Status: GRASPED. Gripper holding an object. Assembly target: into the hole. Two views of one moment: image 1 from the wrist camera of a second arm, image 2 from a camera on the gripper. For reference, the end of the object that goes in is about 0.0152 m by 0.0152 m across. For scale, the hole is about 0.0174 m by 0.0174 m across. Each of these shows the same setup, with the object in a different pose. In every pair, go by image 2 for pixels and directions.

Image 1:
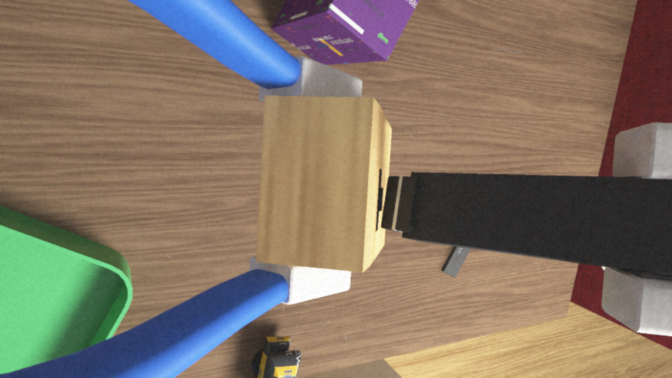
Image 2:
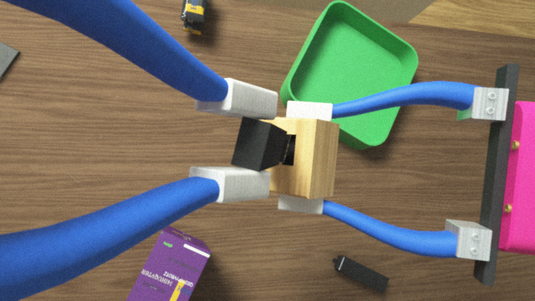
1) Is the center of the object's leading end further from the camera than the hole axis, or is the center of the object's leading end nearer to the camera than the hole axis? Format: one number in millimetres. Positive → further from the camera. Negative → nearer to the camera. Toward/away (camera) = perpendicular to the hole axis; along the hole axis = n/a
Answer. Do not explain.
+1.5
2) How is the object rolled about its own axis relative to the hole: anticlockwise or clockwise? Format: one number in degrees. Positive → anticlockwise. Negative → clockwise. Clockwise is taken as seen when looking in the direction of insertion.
-9
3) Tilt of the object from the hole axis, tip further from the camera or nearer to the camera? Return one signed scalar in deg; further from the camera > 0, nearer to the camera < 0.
+28
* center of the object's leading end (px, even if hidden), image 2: [274, 145]
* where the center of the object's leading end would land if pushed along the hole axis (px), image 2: [279, 146]

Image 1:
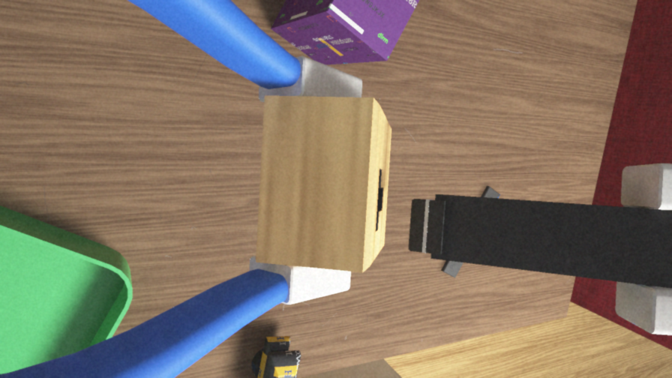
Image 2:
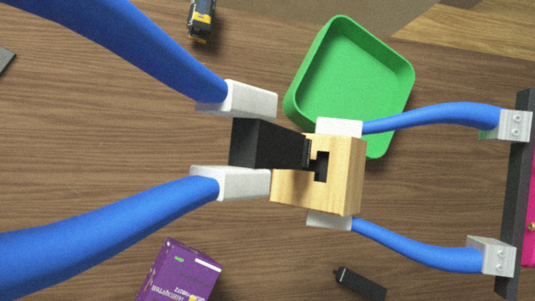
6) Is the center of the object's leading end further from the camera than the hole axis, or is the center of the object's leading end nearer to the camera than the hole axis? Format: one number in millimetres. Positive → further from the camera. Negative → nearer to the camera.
+5.4
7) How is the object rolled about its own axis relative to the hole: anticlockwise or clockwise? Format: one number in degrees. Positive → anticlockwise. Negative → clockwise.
0
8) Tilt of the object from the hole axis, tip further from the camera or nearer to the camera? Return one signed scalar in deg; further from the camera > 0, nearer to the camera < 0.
+11
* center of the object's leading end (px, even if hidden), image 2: [297, 152]
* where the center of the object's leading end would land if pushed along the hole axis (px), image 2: [306, 153]

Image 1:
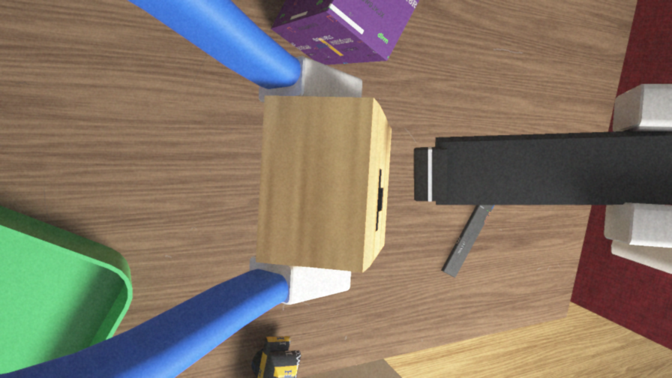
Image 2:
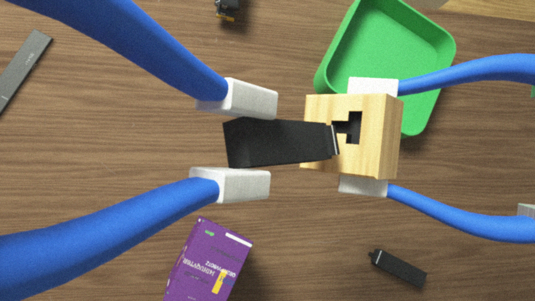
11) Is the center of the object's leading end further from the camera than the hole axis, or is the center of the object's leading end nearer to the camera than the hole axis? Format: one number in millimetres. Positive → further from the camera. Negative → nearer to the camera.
+5.0
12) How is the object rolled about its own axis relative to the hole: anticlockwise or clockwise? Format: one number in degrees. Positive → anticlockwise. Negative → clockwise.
+14
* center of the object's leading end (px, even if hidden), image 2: [325, 142]
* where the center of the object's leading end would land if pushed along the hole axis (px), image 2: [333, 143]

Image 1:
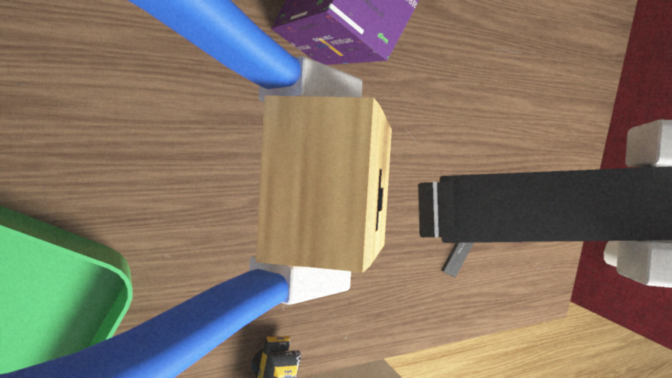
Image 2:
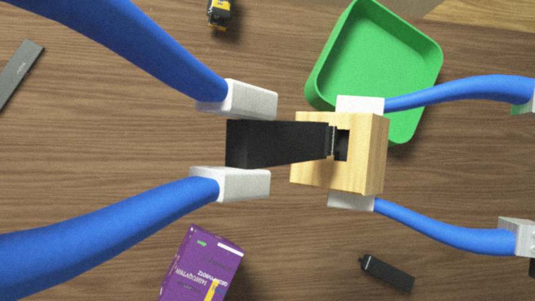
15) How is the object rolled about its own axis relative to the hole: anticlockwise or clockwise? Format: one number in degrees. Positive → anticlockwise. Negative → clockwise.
-1
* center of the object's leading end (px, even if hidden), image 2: [324, 139]
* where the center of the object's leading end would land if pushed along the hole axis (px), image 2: [333, 140]

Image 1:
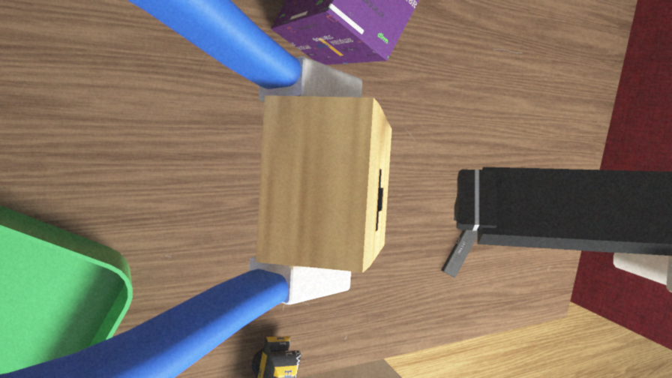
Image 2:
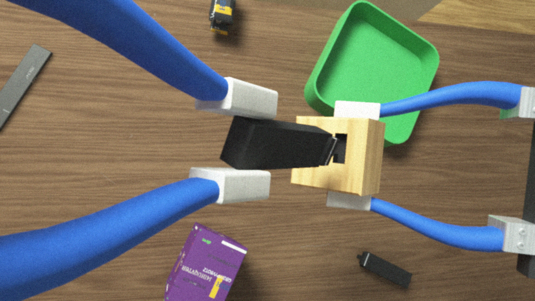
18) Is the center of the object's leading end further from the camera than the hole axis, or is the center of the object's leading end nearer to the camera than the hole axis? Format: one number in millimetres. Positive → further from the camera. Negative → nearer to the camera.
-5.2
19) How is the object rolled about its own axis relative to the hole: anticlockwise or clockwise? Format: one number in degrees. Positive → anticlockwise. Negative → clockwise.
-21
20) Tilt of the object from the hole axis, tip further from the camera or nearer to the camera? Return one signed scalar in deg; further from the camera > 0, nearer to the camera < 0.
0
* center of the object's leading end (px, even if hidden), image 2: [323, 146]
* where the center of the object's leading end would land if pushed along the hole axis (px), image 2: [340, 148]

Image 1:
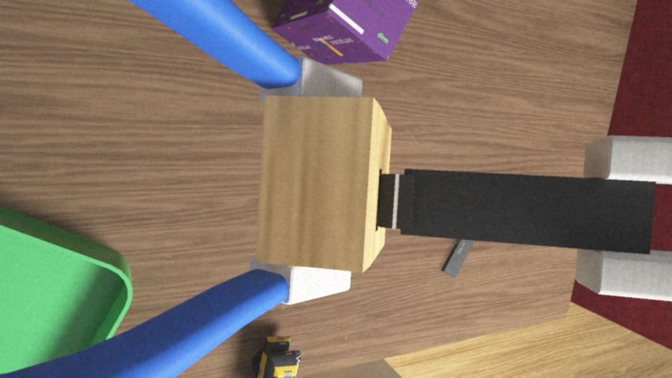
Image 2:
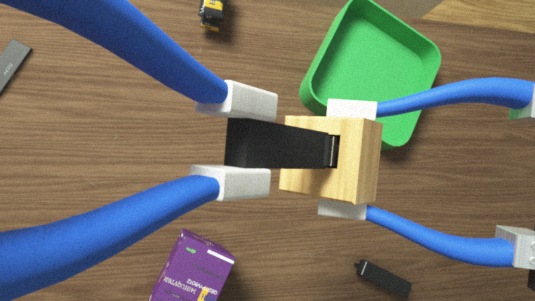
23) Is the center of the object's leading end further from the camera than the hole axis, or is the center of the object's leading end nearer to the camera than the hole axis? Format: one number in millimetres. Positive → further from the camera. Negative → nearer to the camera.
0.0
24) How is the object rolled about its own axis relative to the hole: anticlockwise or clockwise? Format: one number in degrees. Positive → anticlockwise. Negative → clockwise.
0
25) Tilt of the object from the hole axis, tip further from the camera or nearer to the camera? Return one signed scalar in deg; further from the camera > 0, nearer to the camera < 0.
0
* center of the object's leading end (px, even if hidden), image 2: [323, 150]
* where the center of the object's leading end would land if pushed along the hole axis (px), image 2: [323, 150]
